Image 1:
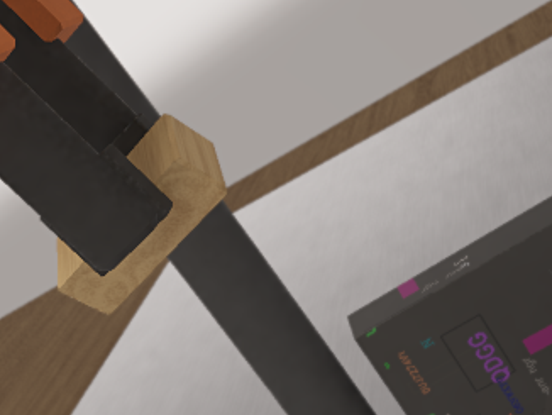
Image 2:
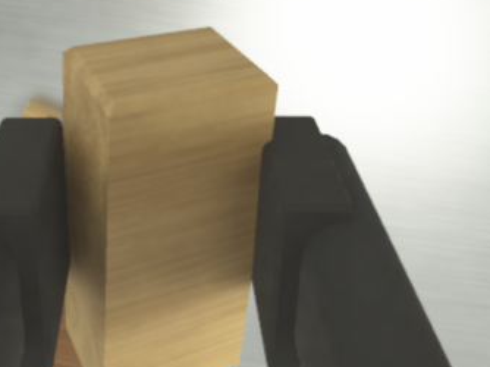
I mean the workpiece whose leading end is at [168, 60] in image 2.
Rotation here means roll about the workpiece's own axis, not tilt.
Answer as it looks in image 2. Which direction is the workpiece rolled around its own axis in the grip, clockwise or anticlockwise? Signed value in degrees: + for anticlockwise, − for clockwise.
24

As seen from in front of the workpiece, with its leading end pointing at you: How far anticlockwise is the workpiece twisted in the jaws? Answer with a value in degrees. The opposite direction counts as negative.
24

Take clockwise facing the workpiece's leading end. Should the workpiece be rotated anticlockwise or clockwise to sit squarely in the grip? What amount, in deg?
Clockwise, 24 deg

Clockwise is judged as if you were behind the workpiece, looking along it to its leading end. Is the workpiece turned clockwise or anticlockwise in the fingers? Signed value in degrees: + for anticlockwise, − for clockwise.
-24
